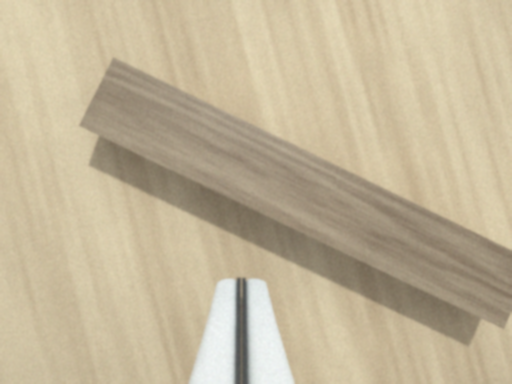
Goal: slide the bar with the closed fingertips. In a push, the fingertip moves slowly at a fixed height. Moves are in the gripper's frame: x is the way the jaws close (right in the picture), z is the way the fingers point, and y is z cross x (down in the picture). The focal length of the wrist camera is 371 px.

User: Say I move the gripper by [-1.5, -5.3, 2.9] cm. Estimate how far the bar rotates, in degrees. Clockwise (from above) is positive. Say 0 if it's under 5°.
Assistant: 23

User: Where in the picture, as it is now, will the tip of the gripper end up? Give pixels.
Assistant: [184, 62]

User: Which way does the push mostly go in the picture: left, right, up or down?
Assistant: up

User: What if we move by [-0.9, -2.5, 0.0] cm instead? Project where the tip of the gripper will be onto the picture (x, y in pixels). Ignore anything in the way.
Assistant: [203, 204]
